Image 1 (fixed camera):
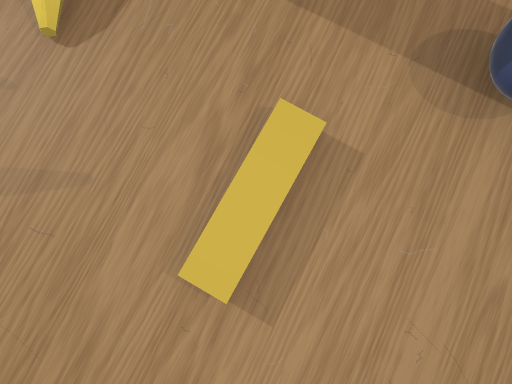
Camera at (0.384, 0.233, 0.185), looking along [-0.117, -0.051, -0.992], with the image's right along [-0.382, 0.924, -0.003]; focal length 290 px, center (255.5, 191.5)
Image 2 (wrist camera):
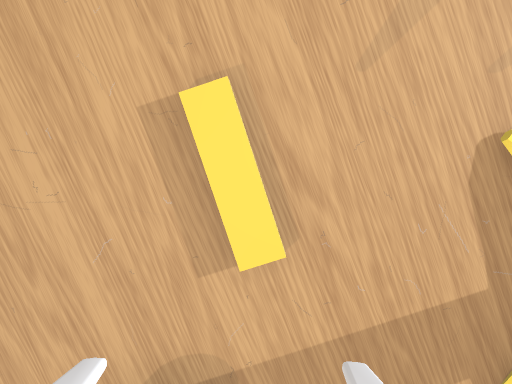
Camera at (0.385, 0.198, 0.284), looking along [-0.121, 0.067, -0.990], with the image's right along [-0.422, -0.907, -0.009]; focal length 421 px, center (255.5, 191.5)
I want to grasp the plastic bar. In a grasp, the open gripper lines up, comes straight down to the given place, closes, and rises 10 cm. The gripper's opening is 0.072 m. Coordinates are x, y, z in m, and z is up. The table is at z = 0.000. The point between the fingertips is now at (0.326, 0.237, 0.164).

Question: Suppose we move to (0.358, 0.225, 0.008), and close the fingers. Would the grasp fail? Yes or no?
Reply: No
